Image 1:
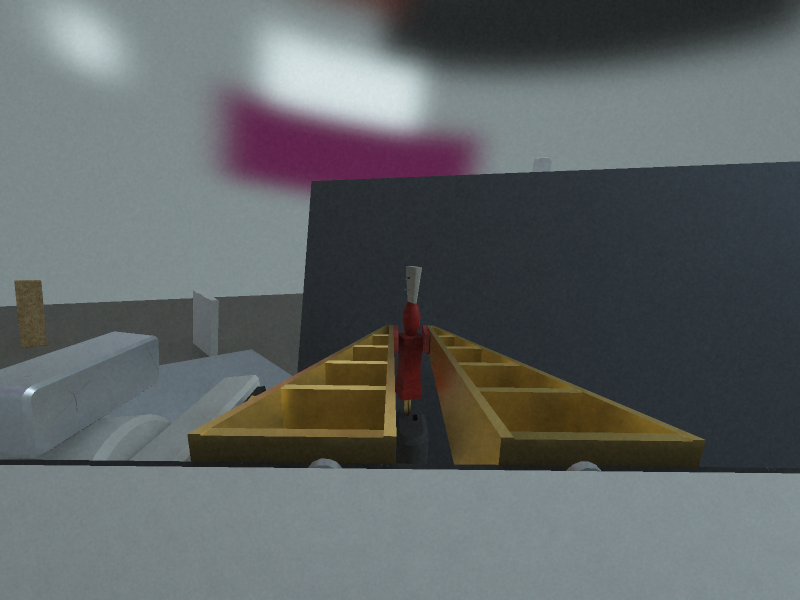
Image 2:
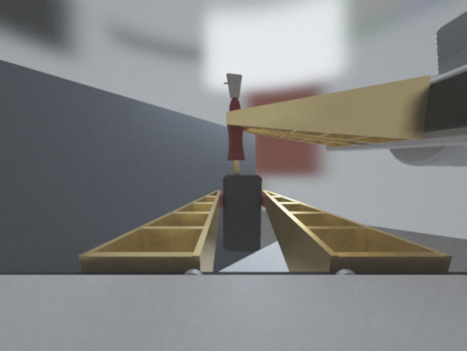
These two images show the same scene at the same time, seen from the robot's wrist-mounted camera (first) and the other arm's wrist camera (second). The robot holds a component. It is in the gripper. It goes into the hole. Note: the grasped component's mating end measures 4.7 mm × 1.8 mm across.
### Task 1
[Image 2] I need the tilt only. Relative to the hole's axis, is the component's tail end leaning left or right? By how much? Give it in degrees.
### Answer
1° left

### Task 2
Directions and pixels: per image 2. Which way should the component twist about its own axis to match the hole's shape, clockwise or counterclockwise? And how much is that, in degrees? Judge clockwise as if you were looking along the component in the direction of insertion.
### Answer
Can't tell exactly from this view: probably between 47° clockwise and 10° clockwise. I'd look again from closer, or from another side.

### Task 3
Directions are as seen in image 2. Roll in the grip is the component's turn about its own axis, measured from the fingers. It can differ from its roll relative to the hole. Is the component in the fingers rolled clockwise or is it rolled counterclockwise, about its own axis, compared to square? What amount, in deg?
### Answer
Unclear from this view: probably between 8° clockwise and 29° counterclockwise. I'd look again from closer, or from another side.

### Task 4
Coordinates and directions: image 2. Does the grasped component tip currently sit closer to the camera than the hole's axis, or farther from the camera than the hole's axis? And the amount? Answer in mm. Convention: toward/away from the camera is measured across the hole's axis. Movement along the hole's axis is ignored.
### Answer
4 mm closer
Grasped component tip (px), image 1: (407, 414)
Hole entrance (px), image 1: (414, 417)
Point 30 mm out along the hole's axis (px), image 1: (417, 355)
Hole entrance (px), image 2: (238, 174)
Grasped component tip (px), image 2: (236, 174)
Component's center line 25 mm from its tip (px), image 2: (235, 139)
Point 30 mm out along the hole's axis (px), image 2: (238, 133)
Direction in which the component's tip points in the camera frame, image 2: [0.02, 1.00, 0.09]
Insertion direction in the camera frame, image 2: [0.00, 0.99, 0.11]
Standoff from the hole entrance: 1 mm
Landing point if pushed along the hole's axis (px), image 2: (236, 175)
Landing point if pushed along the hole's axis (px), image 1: (407, 415)
